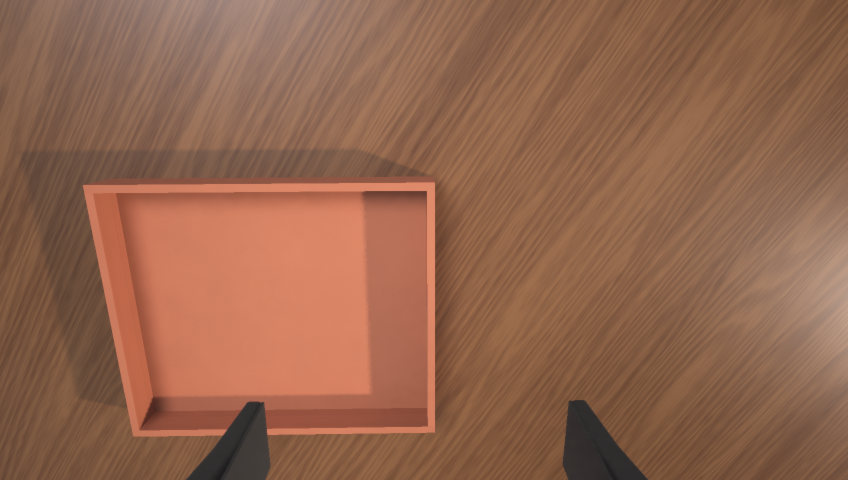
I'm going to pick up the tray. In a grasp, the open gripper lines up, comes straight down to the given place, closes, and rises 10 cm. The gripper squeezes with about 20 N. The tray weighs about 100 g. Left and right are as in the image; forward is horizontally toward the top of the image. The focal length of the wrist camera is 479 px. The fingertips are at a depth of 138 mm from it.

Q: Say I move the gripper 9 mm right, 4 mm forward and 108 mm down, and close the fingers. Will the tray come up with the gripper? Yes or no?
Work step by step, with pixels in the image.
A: Open fingertips: (350, 284) and (520, 284)
Their height above the table: 25 mm
Way in: clear.
Between the pads: nothing. They close 5 mm short of it.
Answer: No

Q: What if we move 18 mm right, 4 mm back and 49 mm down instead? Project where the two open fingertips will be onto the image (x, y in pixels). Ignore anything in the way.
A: (351, 359) and (572, 358)

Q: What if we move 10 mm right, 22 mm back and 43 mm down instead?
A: (331, 410) and (553, 409)

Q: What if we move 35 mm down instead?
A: (297, 369) and (536, 368)

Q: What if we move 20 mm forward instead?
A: (261, 371) and (571, 370)

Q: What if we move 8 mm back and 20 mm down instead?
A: (288, 414) and (545, 413)
